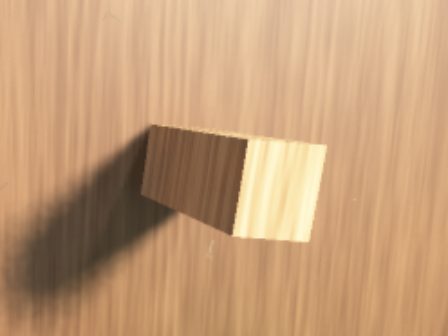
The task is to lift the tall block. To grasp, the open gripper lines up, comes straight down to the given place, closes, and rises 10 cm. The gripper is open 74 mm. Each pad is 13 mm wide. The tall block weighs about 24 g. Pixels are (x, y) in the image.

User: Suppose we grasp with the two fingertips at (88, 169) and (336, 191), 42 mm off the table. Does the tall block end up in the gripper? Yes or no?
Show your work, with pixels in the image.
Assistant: Way in: clear.
The fingers overlap it by 47 mm from their tips.
Width at the pads: 18 mm
Once gripped, the pads press on it head-on.
Weight: about 24 g
Center of mass: (217, 174), 2 mm horizontally from the middle of where it's gripped
The pads can hold that.
Answer: Yes
